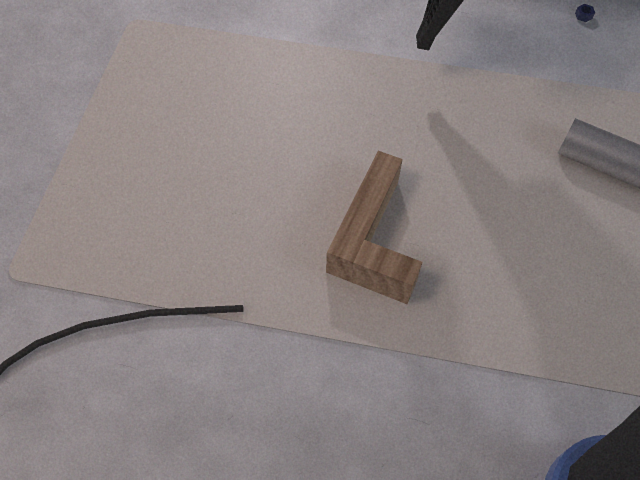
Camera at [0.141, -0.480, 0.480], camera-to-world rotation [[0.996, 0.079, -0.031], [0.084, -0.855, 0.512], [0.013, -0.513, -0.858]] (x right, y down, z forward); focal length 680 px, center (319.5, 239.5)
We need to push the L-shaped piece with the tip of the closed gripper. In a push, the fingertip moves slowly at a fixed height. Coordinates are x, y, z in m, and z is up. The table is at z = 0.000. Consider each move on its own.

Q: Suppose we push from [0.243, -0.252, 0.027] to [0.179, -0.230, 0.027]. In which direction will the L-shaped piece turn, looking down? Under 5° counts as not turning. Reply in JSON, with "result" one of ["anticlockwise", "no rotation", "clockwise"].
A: {"result": "clockwise"}

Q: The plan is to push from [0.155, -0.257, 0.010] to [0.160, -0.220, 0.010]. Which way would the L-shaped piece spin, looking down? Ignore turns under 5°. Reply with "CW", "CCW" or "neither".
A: neither

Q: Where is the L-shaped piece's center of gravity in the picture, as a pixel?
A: [371, 231]
